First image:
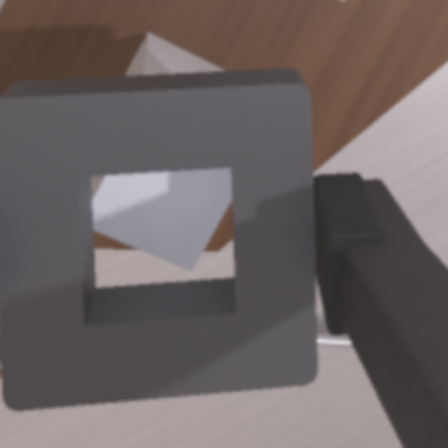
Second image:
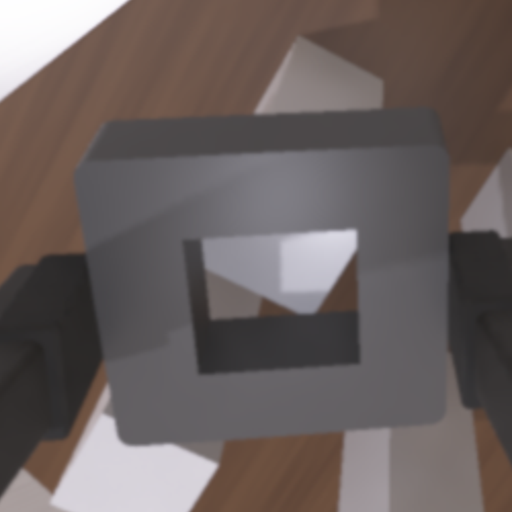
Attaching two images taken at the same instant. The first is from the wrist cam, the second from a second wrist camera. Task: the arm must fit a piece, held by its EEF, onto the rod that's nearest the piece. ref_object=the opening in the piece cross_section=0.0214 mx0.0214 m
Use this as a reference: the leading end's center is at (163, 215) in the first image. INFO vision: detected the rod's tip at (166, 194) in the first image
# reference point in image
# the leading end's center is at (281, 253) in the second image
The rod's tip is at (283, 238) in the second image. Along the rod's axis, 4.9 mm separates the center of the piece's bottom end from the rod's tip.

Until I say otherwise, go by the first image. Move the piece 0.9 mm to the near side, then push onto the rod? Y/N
No. Tilt the piece's back end 4.0° right and 4.1° to the far side, pivoting on its leading end. Twist it 30.6° clockwise, as seen from its back end. Then make that move, and push it straight on.
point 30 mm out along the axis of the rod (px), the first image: (166, 313)
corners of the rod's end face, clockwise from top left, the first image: (139, 114), (250, 166), (191, 271), (79, 224)
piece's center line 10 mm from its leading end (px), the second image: (275, 304)
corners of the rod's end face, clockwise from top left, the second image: (253, 153), (377, 215), (311, 319), (190, 261)
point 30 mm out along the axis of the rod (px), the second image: (243, 396)
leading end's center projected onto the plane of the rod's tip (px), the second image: (286, 233)
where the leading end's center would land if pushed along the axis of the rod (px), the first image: (163, 200)
